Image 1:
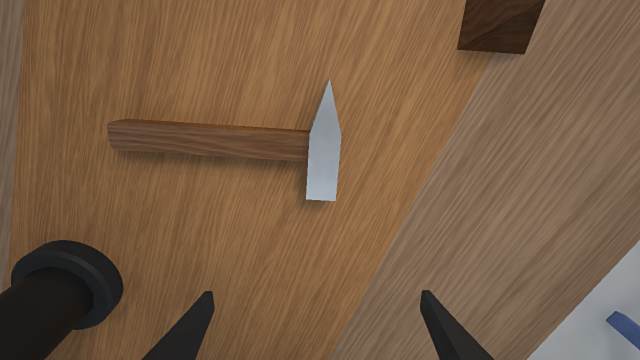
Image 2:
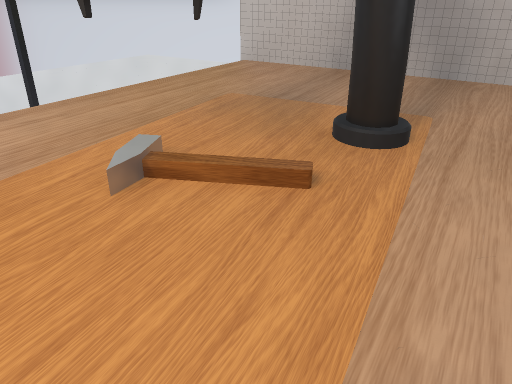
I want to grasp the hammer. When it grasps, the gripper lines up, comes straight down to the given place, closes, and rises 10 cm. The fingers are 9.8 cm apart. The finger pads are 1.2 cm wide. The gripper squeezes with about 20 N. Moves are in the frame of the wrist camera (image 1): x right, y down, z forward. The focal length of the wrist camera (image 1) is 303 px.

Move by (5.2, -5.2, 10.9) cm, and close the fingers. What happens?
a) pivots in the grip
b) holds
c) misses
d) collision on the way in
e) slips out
d

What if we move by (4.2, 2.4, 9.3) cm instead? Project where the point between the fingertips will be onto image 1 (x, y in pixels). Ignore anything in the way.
(371, 283)

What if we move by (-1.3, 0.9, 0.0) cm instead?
(290, 318)

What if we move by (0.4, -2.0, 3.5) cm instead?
(325, 242)

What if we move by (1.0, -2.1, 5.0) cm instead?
(333, 234)

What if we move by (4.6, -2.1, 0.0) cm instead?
(414, 254)

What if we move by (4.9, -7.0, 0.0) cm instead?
(421, 150)

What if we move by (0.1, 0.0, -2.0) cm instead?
(318, 318)

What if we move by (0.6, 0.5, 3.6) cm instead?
(327, 284)
